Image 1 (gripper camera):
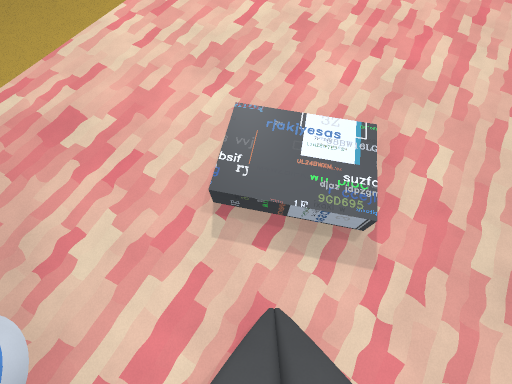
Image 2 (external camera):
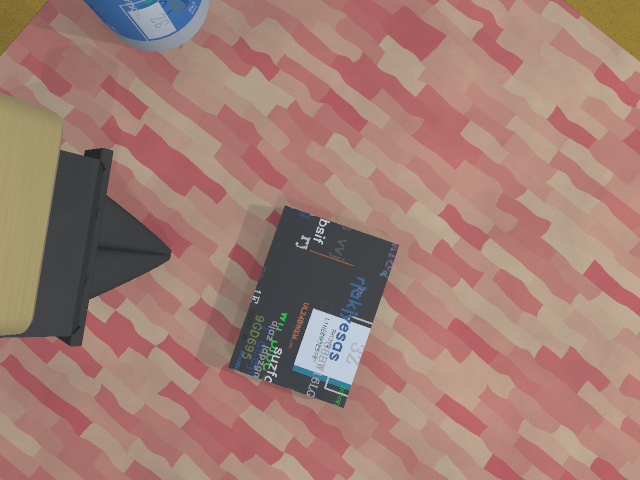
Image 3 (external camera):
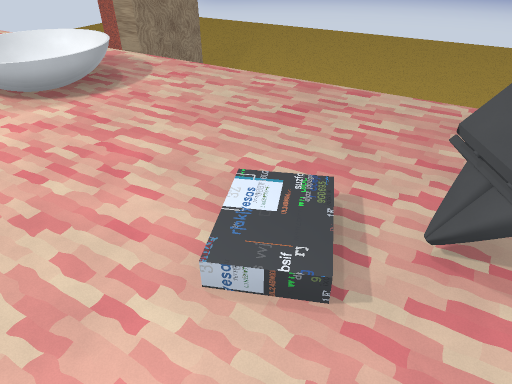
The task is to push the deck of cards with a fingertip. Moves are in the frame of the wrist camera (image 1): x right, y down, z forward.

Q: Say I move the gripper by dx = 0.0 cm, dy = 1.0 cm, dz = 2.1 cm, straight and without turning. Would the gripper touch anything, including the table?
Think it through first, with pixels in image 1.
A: Path of the gripper's tip: (273, 311) to (271, 310)
Height above the table: 1.0 cm to -1.4 cm
After 0.9 cm, a finger hits the table at (274, 315).
Answer: Yes
